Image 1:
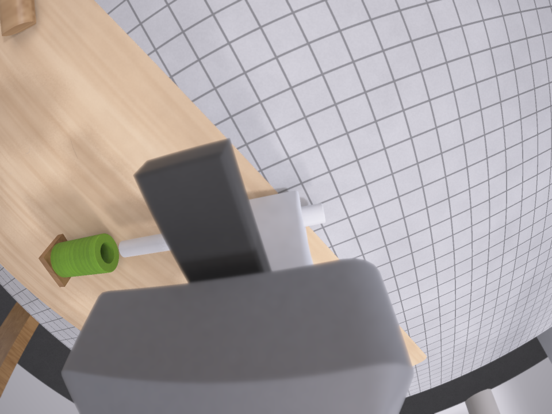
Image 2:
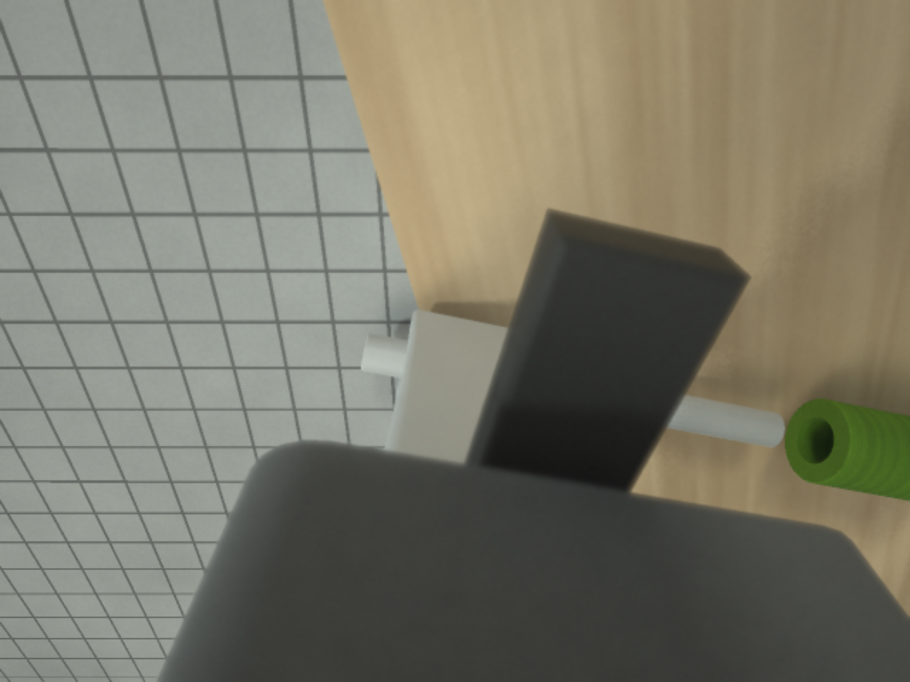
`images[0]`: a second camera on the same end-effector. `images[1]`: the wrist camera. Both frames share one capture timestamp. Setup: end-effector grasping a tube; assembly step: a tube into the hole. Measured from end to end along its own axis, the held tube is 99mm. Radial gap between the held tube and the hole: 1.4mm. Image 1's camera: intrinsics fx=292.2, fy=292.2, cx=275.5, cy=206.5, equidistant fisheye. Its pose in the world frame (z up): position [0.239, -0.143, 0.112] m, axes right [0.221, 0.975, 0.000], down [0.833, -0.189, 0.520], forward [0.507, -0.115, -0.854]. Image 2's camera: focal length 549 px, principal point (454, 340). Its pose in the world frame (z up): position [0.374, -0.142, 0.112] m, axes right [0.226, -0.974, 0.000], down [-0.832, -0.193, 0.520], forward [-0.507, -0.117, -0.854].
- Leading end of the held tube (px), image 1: (123, 249)
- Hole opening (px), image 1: (107, 252)
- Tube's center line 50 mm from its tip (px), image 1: (213, 233)
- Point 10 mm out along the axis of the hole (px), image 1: (121, 250)
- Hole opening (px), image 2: (814, 440)
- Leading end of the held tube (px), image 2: (771, 429)
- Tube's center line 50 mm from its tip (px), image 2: (574, 391)
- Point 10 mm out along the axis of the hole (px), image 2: (777, 433)
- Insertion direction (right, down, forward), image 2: [0.97, 0.19, 0.12]
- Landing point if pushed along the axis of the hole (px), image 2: (812, 437)
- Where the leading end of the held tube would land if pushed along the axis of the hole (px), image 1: (108, 251)
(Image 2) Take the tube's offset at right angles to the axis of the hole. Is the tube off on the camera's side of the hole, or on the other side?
the other side
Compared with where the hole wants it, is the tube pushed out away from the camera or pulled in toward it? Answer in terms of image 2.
Pushed out
